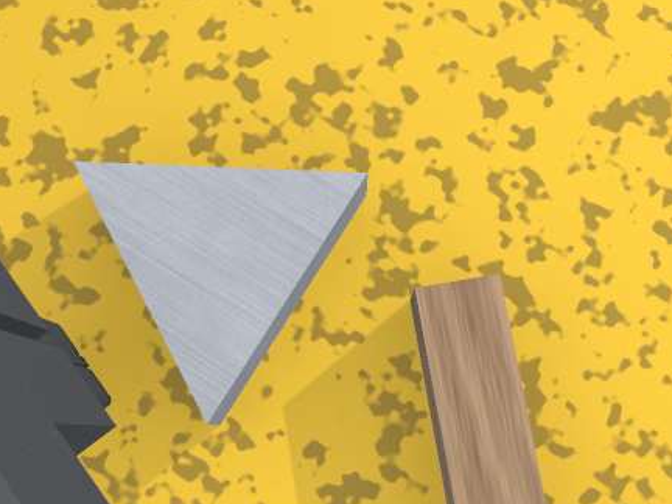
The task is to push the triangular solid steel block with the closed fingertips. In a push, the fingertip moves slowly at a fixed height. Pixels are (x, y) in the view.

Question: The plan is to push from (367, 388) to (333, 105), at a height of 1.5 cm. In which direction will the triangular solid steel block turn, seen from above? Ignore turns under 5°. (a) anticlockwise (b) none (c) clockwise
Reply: a
